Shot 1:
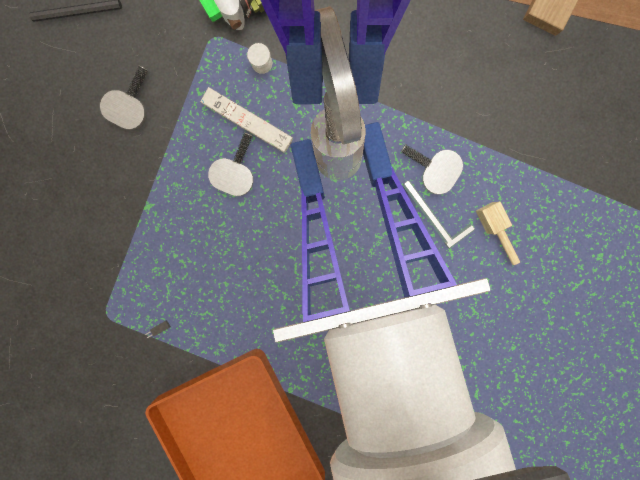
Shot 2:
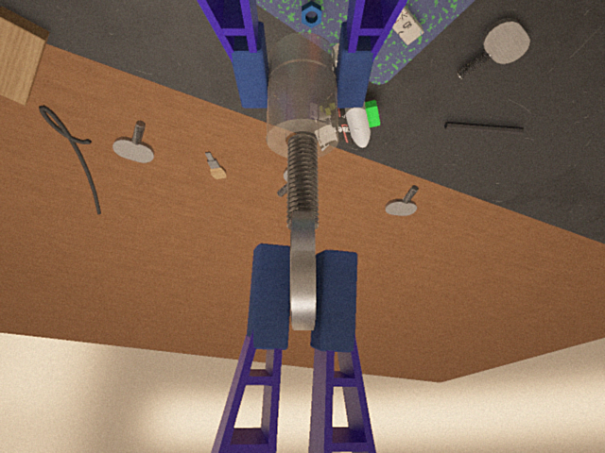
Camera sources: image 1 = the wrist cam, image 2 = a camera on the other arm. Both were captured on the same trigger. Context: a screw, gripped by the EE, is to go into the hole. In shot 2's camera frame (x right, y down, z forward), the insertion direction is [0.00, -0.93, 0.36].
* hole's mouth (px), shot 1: (338, 131)
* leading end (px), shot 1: (338, 131)
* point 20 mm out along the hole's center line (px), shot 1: (337, 110)
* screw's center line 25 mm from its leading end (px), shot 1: (337, 104)
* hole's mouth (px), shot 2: (302, 140)
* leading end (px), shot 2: (302, 141)
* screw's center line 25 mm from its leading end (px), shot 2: (302, 211)
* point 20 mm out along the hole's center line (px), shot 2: (302, 196)
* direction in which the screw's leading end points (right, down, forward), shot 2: [0.00, -0.93, 0.36]
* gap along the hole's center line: 0.2 mm
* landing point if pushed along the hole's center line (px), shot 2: (302, 140)
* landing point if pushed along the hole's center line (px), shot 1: (338, 131)
